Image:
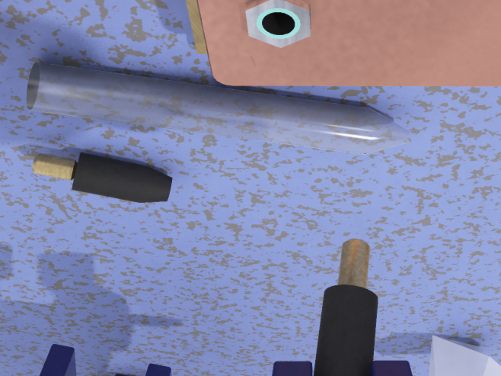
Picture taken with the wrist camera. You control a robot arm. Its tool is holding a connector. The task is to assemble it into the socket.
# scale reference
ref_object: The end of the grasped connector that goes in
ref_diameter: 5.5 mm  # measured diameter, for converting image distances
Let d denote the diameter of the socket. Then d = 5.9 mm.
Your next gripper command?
Tilt the connector's back end 6.0 degrees to the right, pivoting on its tip. Shift the connector 15.5 mm to the left and 36.5 mm nearer to the camera. Then slide it straight in.
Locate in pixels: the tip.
x=356, y=243
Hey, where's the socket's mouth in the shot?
x=278, y=23
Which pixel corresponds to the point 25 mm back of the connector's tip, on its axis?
x=342, y=372
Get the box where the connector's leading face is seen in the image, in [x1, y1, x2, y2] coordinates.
[346, 238, 366, 247]
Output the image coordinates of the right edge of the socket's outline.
x=295, y=24
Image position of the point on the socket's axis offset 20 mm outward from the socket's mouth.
x=271, y=114
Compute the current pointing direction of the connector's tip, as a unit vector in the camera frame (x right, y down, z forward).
[0.15, -0.78, 0.61]
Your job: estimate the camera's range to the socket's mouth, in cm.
13.5 cm
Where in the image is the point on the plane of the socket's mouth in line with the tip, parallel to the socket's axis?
x=355, y=143
